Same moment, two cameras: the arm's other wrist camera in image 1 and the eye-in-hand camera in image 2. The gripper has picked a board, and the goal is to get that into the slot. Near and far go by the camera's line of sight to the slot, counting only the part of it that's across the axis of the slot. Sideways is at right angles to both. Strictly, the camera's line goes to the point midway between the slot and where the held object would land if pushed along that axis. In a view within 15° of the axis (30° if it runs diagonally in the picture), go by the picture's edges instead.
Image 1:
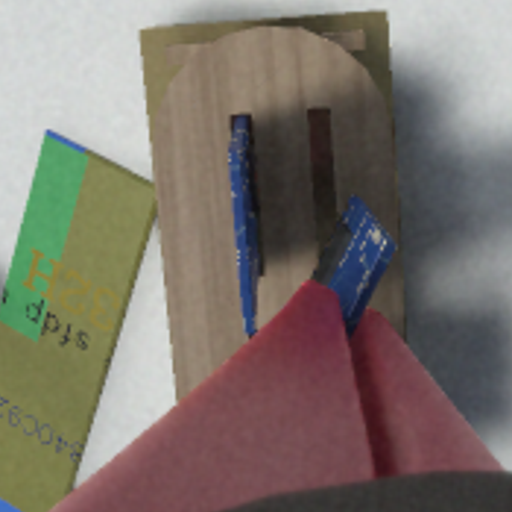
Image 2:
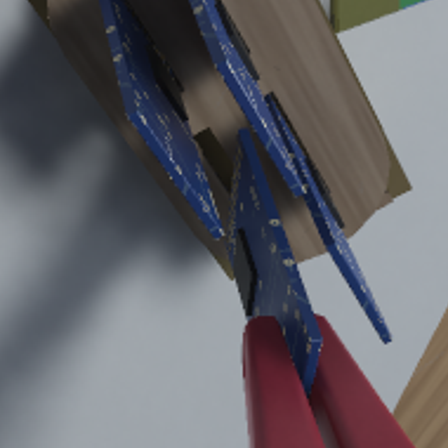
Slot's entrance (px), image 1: (324, 190)
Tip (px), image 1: (320, 268)
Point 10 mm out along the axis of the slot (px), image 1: (326, 200)
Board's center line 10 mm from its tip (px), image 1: (324, 280)
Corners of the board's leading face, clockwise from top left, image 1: (351, 193), (361, 198), (289, 342), (280, 337)
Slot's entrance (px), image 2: (232, 182)
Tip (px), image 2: (235, 189)
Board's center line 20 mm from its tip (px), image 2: (262, 271)
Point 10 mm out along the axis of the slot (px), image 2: (244, 215)
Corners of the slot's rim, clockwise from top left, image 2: (190, 137), (209, 126), (271, 224), (254, 232)
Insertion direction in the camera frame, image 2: [-0.11, -0.66, 0.75]
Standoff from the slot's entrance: 14.3 mm
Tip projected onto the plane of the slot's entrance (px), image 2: (218, 141)
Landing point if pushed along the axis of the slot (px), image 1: (317, 250)
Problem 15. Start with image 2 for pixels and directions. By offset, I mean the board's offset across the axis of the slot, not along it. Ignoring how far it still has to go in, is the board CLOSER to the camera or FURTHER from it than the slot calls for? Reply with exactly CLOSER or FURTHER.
CLOSER
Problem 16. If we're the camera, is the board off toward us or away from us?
toward us
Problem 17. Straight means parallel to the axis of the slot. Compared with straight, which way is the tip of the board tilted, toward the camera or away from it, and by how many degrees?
Toward the camera, 2°
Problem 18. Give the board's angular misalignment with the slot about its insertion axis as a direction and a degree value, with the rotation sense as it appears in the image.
clockwise 31 deg
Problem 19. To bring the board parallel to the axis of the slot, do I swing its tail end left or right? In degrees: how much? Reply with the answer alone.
1 deg right
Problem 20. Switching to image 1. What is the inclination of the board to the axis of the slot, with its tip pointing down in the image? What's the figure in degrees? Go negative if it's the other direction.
+2
